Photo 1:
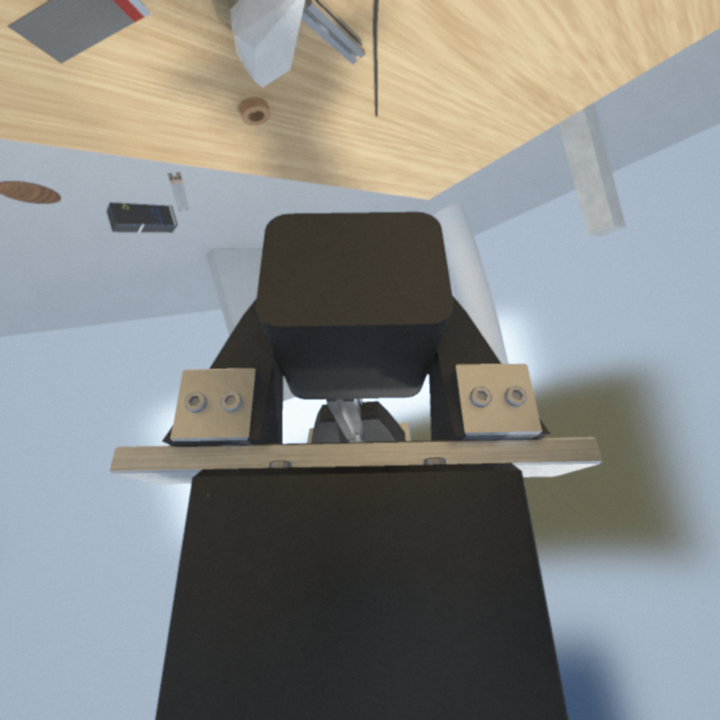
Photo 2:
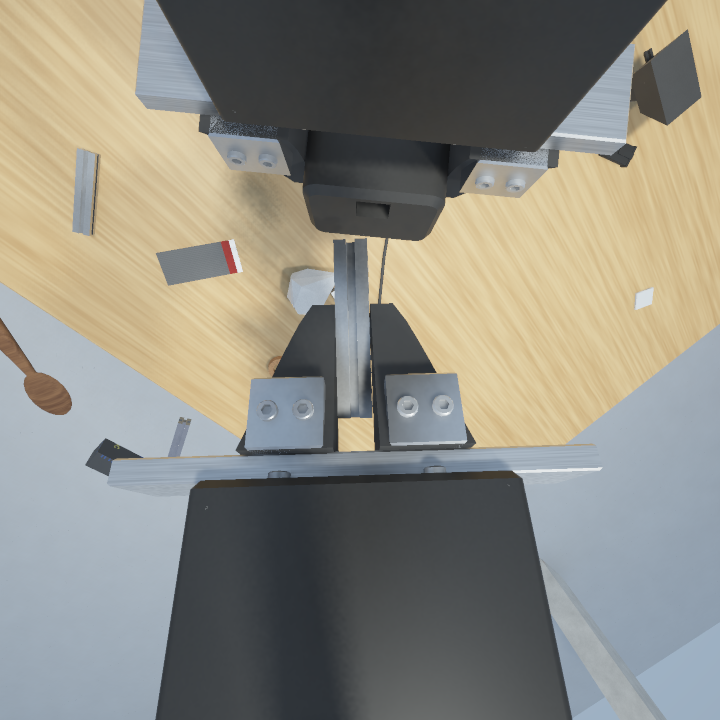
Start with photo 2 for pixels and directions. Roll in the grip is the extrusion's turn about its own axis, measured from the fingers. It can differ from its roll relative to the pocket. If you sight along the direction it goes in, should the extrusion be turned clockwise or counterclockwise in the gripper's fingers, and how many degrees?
Clockwise, 4 degrees
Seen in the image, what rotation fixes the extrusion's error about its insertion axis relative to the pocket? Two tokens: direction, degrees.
clockwise 4
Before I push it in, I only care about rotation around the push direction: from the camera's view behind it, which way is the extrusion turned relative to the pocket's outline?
Counterclockwise
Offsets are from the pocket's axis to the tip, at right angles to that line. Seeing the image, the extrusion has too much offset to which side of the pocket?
The left
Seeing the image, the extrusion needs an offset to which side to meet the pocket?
The right
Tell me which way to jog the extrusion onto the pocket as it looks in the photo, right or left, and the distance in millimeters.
Right, 5.6 millimeters
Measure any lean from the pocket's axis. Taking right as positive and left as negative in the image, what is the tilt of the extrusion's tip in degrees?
-7°
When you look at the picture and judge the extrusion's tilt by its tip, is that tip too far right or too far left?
The tip is too far left.
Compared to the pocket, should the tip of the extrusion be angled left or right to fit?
Right.
